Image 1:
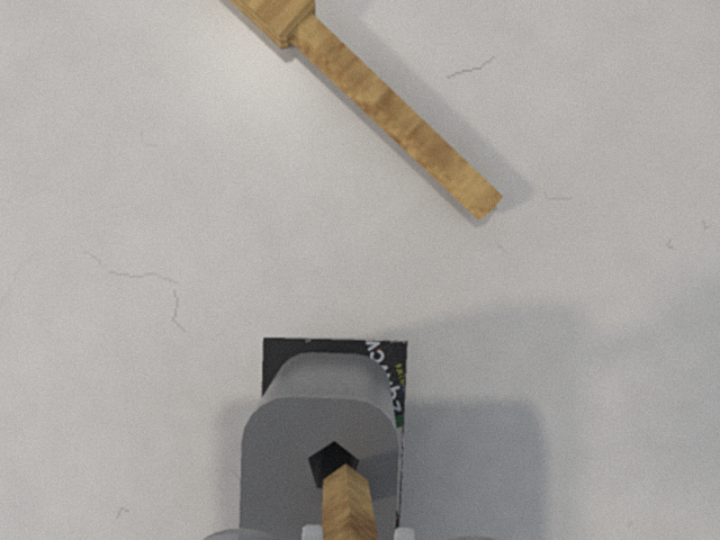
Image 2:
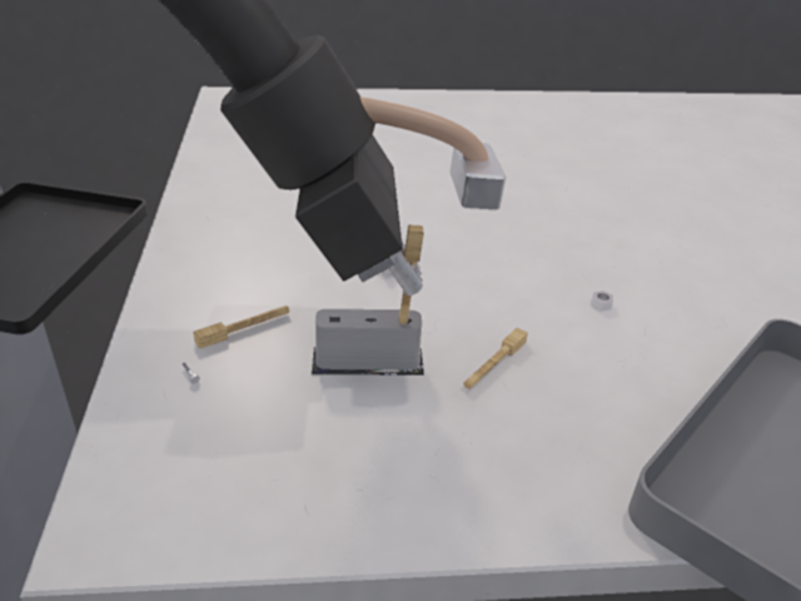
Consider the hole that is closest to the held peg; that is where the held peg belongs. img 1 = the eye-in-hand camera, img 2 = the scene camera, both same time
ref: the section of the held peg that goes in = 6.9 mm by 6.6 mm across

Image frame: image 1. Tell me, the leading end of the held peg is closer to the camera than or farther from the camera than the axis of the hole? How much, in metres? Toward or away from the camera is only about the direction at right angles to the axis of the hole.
0.0027 m farther
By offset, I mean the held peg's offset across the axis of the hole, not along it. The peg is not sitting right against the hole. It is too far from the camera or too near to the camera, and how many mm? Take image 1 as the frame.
Too far from the camera, by 2.7 mm.
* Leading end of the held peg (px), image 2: (402, 321)
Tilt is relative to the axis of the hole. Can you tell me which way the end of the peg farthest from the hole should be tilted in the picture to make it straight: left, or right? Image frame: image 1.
Left
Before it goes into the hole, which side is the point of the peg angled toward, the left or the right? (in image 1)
It's angled toward the left.
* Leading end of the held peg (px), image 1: (345, 487)
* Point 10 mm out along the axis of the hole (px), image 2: (407, 308)
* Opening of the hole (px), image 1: (333, 467)
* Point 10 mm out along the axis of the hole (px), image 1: (329, 493)
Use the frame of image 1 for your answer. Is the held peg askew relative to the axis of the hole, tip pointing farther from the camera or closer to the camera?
Farther
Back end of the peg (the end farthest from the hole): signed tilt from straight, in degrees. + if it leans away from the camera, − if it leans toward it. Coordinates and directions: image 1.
-4°
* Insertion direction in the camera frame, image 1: [0.01, -0.06, 1.00]
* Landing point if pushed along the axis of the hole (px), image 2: (402, 321)
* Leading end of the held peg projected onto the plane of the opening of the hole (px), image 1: (345, 486)
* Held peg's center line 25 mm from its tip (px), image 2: (407, 292)
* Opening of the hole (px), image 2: (406, 320)
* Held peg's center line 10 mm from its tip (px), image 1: (347, 511)
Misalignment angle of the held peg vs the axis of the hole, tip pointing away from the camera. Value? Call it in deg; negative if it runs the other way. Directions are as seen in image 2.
+3
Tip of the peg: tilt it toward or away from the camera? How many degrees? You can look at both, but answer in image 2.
Toward, 3°
